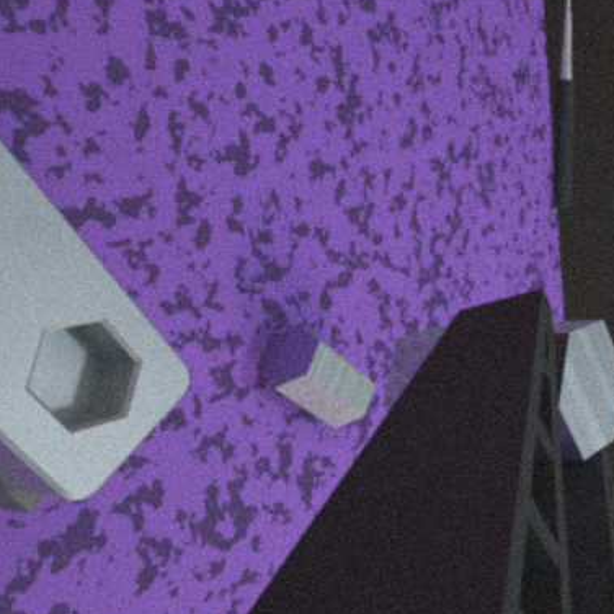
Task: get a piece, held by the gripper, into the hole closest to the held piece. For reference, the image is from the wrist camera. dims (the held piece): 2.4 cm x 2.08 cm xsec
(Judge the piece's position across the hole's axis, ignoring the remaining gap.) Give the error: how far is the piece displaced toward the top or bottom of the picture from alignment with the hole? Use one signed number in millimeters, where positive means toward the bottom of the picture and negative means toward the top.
+2.9 mm
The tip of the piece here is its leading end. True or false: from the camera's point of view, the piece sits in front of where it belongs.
False
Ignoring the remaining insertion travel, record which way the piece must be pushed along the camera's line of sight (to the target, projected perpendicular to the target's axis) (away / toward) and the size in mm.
Toward, 7.4 mm
